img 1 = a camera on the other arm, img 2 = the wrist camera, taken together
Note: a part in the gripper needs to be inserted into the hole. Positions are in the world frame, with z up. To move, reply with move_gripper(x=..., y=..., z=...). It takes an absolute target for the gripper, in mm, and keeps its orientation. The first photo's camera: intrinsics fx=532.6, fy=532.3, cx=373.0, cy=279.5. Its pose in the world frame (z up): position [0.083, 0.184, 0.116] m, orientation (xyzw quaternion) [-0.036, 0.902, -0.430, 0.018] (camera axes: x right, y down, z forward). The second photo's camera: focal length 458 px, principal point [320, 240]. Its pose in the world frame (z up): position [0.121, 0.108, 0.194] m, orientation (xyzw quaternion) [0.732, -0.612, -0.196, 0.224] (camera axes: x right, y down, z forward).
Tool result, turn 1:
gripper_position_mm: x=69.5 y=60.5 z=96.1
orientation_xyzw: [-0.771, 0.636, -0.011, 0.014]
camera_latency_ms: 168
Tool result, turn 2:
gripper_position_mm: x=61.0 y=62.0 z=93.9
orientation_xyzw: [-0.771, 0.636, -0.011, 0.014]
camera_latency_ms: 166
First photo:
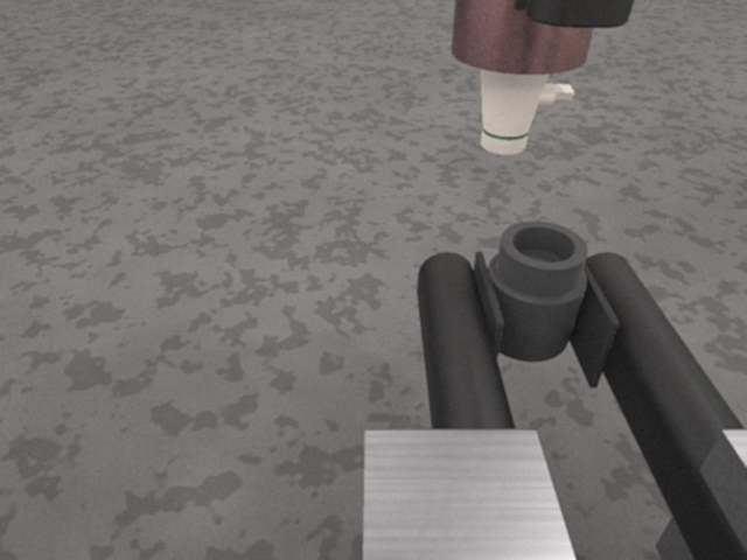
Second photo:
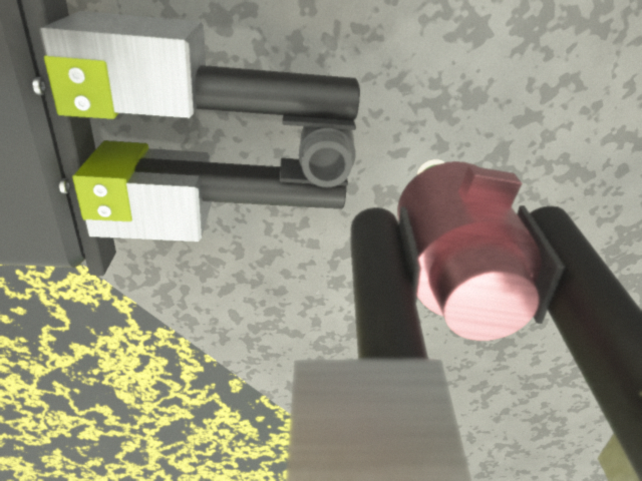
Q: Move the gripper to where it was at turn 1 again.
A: move_gripper(x=69.5, y=60.5, z=96.1)
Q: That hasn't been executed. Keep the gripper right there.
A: move_gripper(x=61.0, y=62.0, z=93.9)
